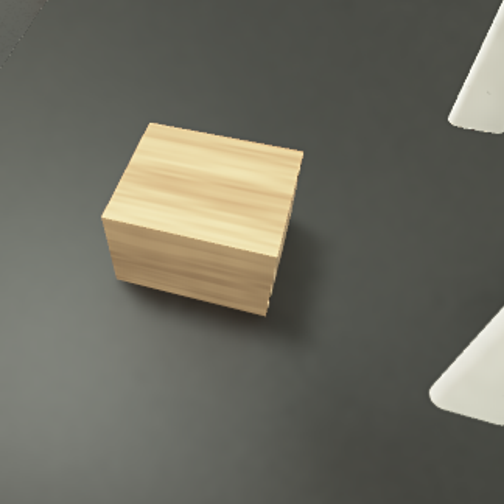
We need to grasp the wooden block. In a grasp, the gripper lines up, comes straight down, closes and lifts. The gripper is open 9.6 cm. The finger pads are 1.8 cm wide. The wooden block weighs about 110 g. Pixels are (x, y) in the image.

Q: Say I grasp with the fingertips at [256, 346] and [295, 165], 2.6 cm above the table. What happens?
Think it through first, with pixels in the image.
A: Way in: clear.
The fingers overlap it by 1.9 cm from their tips.
Width at the pads: 5.8 cm
Once gripped, the pads press on it head-on.
Weight: about 110 g
Center of mass: [206, 217], 3.2 cm horizontally from the middle of where it's gripped
The pads can hold that.
Answer: It's held firmly, and lifts cleanly.
